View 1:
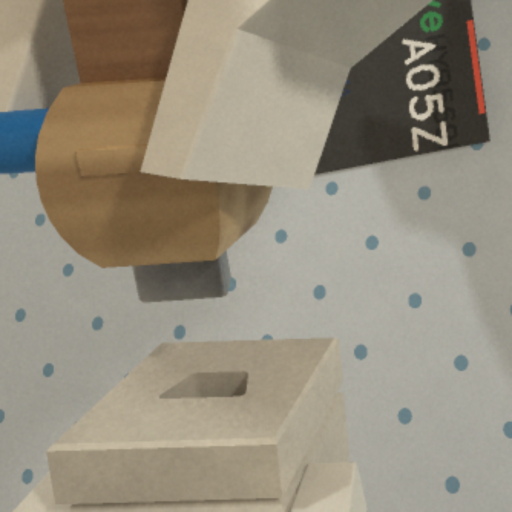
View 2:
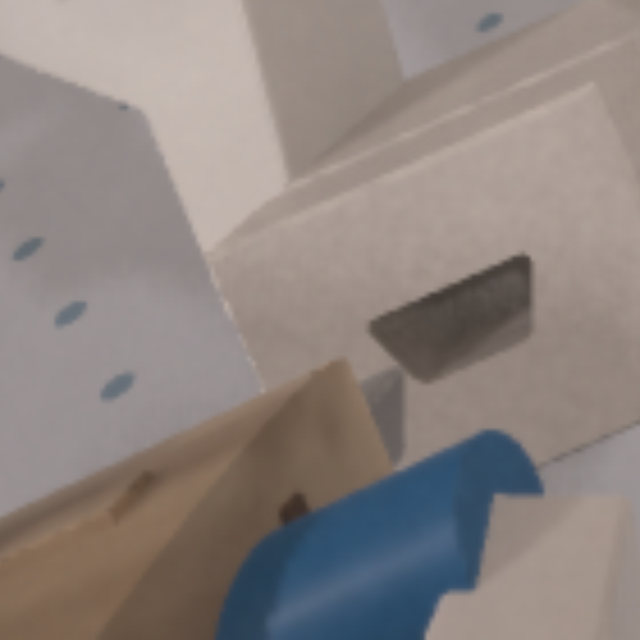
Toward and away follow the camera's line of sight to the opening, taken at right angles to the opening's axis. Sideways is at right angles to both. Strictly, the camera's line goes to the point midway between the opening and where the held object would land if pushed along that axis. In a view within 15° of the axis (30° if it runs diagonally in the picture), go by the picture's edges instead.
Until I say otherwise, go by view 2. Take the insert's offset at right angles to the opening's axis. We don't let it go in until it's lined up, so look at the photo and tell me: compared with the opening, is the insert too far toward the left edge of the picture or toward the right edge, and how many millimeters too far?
Toward the left edge, 1.2 mm
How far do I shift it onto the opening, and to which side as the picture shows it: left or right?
1.2 mm to the right
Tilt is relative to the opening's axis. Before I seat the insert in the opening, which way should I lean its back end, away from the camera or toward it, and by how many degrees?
Away from the camera, by 3 degrees.
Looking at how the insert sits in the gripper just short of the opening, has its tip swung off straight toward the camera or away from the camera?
Its tip has swung 3° away from the camera.
